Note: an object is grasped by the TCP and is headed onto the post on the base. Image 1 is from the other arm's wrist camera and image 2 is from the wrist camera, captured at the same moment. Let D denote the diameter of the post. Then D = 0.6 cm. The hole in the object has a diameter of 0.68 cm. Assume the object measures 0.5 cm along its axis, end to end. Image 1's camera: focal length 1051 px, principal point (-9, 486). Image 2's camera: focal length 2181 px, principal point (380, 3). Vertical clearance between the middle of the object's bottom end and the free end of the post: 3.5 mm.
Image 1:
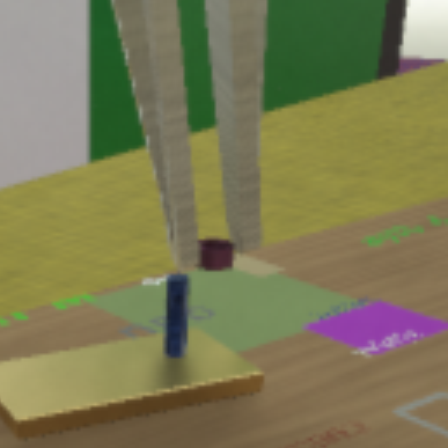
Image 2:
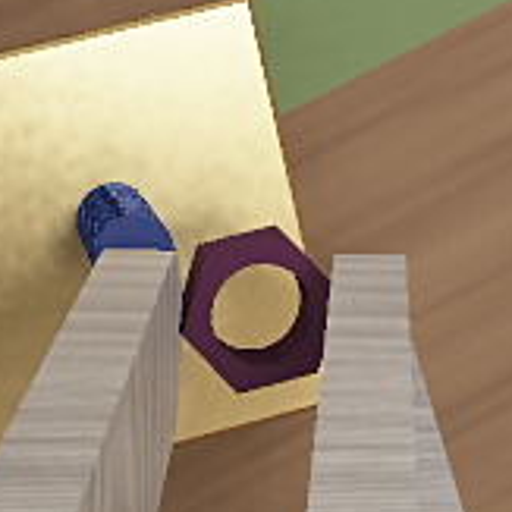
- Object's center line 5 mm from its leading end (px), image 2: (262, 314)
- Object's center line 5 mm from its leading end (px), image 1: (214, 244)
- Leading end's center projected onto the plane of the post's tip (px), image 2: (244, 292)
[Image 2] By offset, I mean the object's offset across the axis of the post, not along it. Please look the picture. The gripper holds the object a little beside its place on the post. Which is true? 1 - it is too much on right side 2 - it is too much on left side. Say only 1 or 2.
1
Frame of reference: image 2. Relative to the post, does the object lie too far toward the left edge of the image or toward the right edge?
It lies too far toward the right edge.
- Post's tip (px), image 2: (134, 256)
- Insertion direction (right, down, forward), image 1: [0.04, 0.87, 0.50]
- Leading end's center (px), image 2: (251, 300)
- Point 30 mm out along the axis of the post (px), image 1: (184, 154)
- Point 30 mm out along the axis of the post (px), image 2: (177, 332)
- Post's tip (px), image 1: (178, 276)
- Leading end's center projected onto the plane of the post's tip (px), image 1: (211, 278)
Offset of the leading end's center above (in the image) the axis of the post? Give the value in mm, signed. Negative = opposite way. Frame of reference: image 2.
-2.8
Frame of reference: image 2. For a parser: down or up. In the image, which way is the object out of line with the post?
down
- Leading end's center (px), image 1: (212, 264)
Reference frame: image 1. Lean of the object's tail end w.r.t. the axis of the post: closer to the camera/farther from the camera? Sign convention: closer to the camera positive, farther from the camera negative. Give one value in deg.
1
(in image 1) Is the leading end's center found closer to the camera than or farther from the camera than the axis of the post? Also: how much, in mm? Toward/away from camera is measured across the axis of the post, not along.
0.4 mm closer
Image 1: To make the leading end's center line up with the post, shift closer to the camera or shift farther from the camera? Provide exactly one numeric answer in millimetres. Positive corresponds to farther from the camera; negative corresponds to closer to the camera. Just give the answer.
0.4
